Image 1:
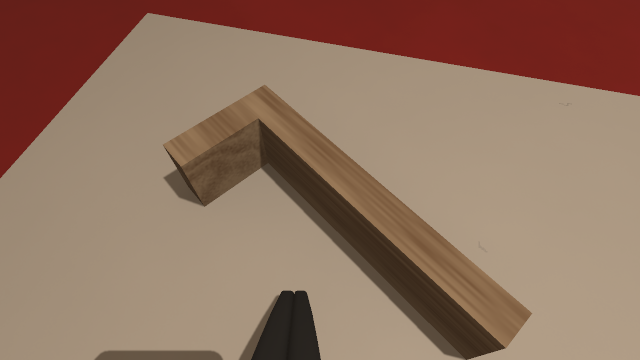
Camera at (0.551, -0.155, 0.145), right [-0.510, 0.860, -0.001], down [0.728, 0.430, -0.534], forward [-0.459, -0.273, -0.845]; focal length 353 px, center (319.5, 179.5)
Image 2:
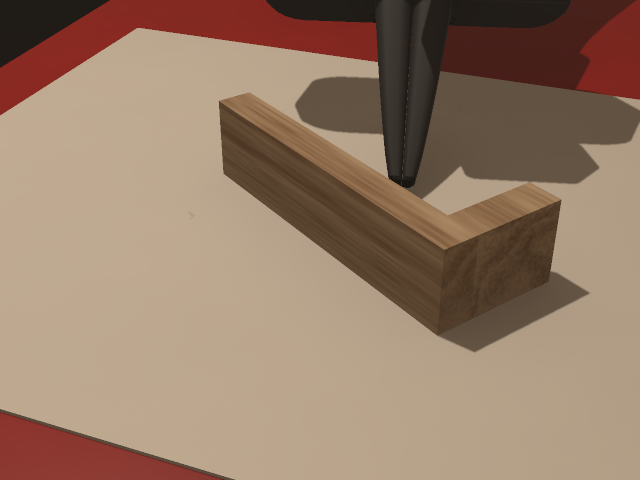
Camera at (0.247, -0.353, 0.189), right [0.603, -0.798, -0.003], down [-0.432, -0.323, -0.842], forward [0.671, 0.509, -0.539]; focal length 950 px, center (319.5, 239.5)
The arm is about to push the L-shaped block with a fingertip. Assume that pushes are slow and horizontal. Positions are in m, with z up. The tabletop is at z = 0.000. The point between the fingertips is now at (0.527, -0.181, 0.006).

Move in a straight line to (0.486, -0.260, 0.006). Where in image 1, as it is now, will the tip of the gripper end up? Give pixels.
(205, 143)

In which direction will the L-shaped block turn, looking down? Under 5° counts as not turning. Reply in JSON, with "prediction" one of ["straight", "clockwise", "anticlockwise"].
{"prediction": "clockwise"}
